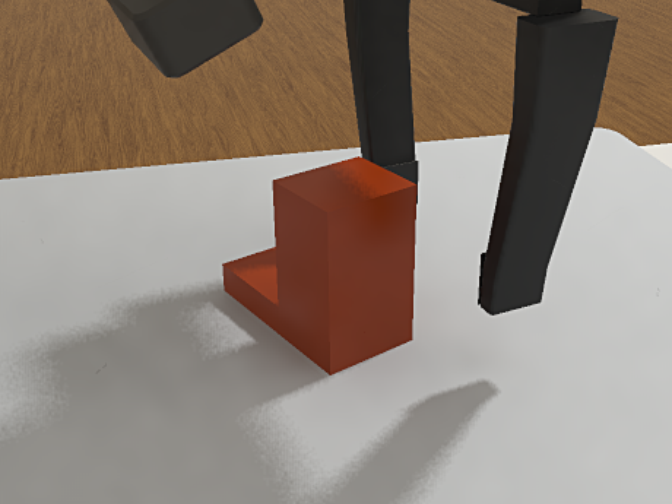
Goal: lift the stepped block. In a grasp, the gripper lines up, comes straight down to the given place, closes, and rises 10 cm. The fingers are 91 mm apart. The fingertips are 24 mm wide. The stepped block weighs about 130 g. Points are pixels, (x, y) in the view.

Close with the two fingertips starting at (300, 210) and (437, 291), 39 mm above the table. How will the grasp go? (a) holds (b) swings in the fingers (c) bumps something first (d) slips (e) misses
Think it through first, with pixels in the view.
Way in: clear.
The fingers overlap it by 32 mm from their tips.
Width at the pads: 36 mm
Once gripped, the pads press on it head-on.
Weight: about 130 g
Center of mass: (333, 267), 16 mm horizontally from the middle of where it's gripped
The pads can hold that.
Answer: a
